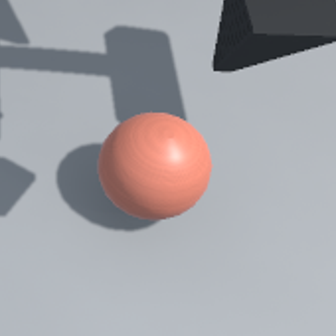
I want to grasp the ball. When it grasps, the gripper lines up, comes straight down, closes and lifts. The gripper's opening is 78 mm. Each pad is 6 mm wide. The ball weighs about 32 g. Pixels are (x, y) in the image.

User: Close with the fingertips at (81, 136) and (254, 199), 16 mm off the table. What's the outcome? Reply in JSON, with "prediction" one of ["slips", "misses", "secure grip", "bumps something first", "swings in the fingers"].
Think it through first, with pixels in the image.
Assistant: Way in: clear.
The fingers overlap it by 30 mm from their tips.
Width at the pads: 45 mm
Once gripped, the pads press on it about 10° from head-on.
Weight: about 32 g
Center of mass: (153, 166), 8 mm horizontally from the middle of where it's gripped
The pads can hold that.
Answer: {"prediction": "secure grip"}
